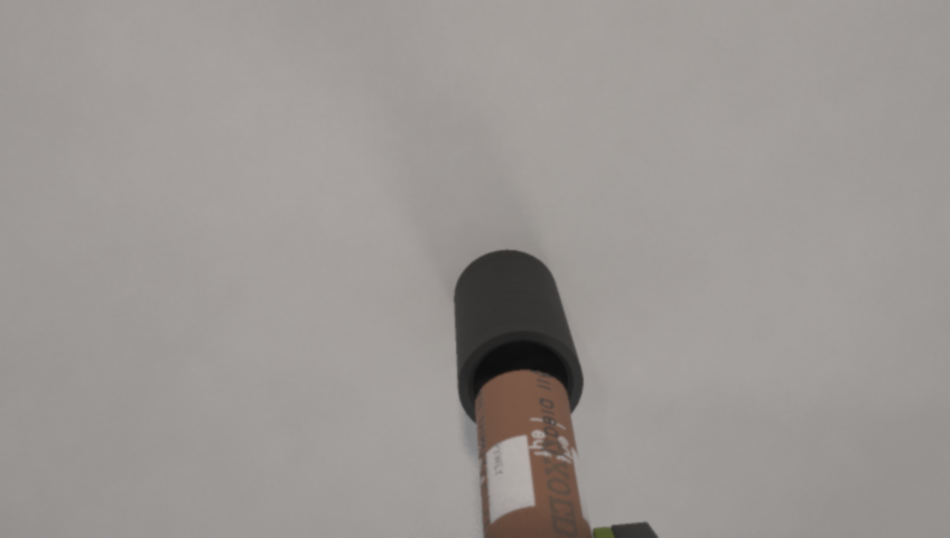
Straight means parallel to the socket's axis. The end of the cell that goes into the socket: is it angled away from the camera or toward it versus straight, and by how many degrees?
Toward the camera, 14°
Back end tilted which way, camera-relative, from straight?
Away from the camera.
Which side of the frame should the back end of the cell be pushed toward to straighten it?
Right
